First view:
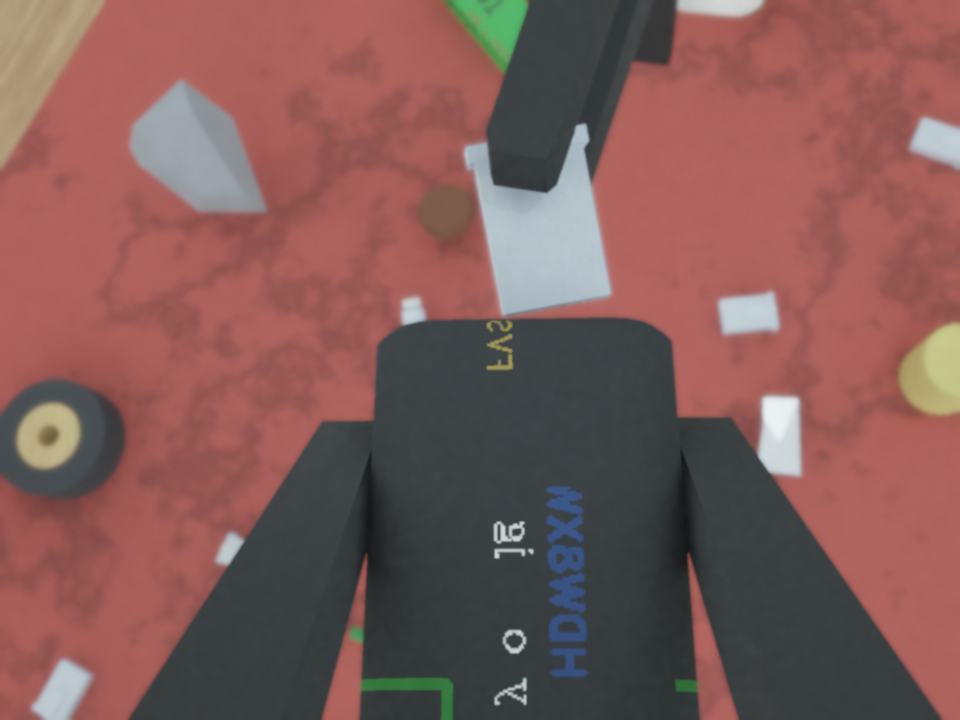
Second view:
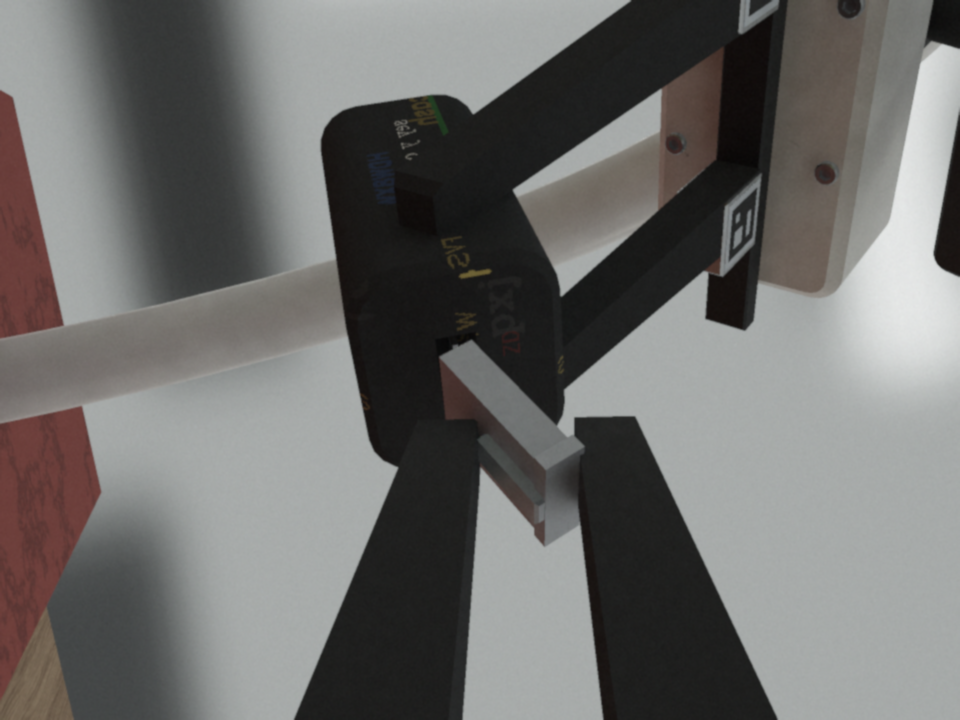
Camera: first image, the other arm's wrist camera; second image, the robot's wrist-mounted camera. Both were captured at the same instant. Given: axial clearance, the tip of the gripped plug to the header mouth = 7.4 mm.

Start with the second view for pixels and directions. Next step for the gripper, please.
Swing the gripped plug's tail end 21° to the left and 14° nearer to the camera, pivoting on its tip. Move the gripped plug 0.6 mm to the right and 5.0 mm further from the camera. Then slide it straight in.
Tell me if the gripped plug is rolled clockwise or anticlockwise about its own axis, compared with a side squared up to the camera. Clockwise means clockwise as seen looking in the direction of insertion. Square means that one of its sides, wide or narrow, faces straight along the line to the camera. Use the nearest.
clockwise
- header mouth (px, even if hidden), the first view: (516, 361)
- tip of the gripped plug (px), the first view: (556, 307)
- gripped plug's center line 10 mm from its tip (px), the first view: (540, 226)
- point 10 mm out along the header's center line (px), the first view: (515, 284)
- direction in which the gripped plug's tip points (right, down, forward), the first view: [0.19, 0.98, 0.03]
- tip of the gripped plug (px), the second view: (457, 384)
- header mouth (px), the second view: (460, 378)
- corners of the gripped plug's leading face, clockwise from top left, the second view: (437, 355), (470, 338), (475, 410), (445, 427)
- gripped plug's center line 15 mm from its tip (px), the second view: (532, 465)
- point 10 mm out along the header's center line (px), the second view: (475, 426)
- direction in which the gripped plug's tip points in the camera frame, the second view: [-0.57, -0.58, 0.58]
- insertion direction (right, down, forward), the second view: [-0.19, -0.57, 0.80]
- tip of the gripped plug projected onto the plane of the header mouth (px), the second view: (447, 350)
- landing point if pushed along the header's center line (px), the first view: (557, 364)
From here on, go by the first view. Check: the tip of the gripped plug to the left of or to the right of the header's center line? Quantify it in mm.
4.9 mm right
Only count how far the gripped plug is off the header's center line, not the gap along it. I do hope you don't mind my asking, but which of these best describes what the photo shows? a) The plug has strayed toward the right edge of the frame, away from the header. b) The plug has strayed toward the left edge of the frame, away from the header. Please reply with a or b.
a
